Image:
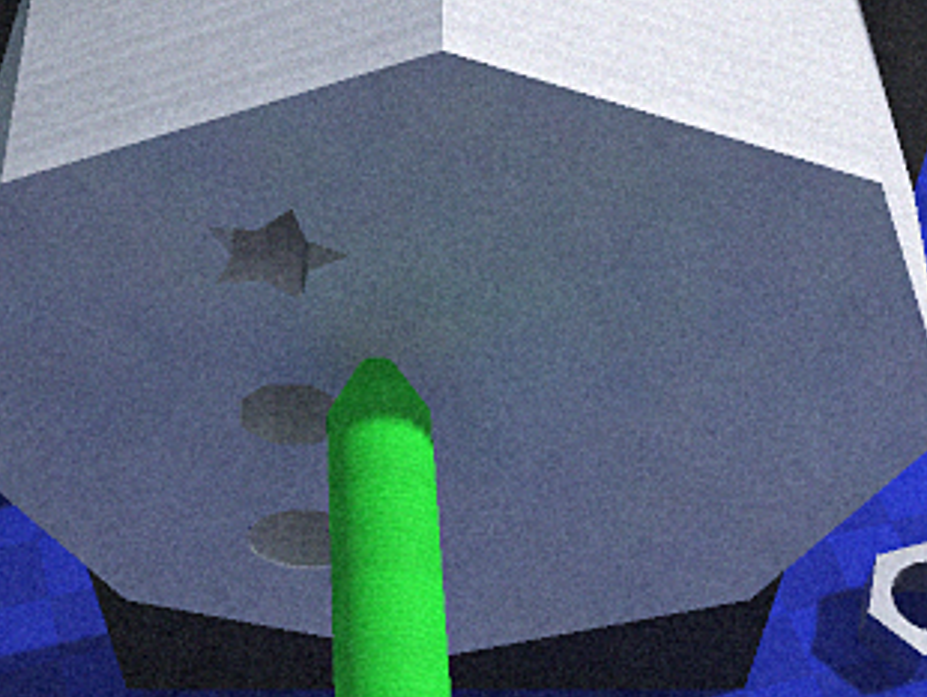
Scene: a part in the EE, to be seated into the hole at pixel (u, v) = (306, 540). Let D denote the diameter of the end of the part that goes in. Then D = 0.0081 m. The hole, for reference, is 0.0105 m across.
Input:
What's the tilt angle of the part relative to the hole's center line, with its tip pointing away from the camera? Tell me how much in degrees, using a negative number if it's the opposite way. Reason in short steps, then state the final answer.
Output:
Tip at (376,368)
20 mm back along its center line: (387,588)
If it were straight, that would be at (372,593)
The difference has a component of 4.7 px closer to the camera
At about 6.57 px/mm, that's 4.7 / 6.57 = 0.7 mm
Its tail end leans asin(0.7 / 20) = 2° that way, so its tip points farther from the camera
Final answer: 2
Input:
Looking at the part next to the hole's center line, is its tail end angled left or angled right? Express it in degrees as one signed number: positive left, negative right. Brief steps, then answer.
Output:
Tip at (376,368)
20 mm back along its center line: (387,588)
If it were straight, that would be at (372,593)
The difference has a component of 14.6 px right
At about 13.76 px/mm, that's 14.6 / 13.76 = 1.1 mm
Its tail end leans asin(1.1 / 20) = 3° that way, so its tip points left
Final answer: -3
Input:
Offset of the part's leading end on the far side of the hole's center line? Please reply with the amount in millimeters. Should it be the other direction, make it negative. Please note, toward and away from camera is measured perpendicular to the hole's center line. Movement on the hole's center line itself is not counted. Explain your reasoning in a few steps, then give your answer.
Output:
Tip at (376,368), hole at (306,540)
Gap along the axis ≈ 0.2 mm
Pushed straight in, it lands at (376,366)
Its miss has a component of 175.4 px closer to the camera
Scale that way ≈ 6.31 px/mm
Offset = 175.4 / 6.31 = 27.8 mm
Final answer: -27.8
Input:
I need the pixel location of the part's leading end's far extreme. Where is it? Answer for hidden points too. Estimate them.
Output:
(375,380)
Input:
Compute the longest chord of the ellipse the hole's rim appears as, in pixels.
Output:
114
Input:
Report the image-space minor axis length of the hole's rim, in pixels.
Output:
57
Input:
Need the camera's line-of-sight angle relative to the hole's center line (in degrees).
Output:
60
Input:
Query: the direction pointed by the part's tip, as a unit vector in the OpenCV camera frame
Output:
[-0.05, -0.83, 0.55]
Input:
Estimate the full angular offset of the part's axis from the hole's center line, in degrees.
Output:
4
